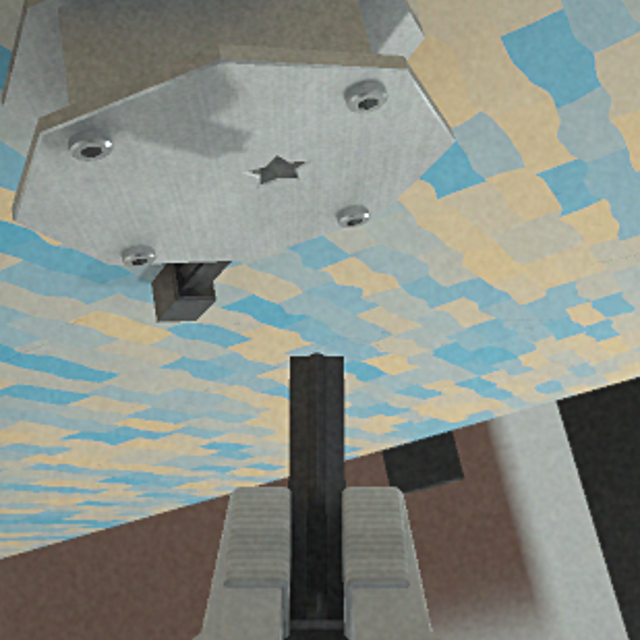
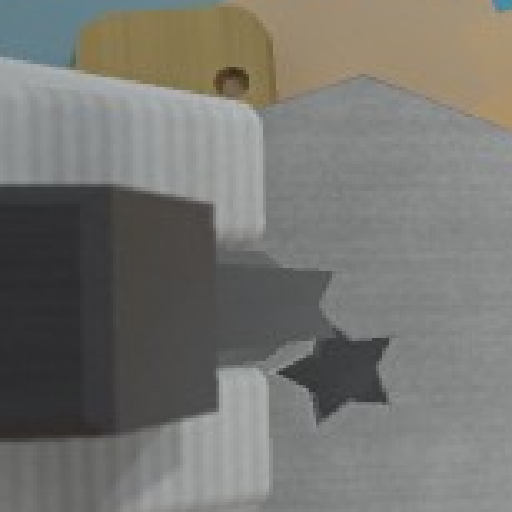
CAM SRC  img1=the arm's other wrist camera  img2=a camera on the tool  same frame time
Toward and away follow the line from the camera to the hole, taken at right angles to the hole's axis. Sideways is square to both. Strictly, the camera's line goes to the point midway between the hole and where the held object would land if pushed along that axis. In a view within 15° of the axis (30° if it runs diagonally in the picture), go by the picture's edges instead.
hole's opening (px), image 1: [277, 172]
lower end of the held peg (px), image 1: [316, 358]
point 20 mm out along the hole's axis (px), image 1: [299, 274]
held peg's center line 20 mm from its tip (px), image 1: [316, 479]
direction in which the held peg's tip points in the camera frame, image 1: [0.00, -0.93, 0.36]
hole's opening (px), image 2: [337, 370]
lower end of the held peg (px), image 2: [284, 305]
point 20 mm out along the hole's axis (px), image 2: [278, 338]
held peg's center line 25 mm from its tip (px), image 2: [190, 308]
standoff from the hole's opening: 34.0 mm
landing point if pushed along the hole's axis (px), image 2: [382, 366]
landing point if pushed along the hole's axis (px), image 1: [279, 181]
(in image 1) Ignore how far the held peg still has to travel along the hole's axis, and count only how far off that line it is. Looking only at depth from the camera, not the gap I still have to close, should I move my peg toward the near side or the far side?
Toward the near side.
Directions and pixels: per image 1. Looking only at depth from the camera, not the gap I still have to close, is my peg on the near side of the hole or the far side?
It's on the far side.
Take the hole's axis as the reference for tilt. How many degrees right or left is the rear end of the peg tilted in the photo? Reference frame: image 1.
12° left.
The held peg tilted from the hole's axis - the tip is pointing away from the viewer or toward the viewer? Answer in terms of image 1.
toward
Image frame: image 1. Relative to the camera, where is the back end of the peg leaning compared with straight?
Away from the camera
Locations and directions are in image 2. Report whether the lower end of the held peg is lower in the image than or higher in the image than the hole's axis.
higher
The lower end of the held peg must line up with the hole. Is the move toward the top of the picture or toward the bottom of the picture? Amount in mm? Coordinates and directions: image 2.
2.6 mm down
